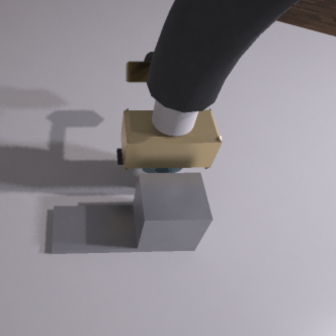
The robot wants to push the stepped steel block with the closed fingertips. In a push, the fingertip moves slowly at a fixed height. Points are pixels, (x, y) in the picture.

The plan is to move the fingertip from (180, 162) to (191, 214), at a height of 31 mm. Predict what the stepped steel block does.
It slides, and turns clockwise by about 20° (seen from above).
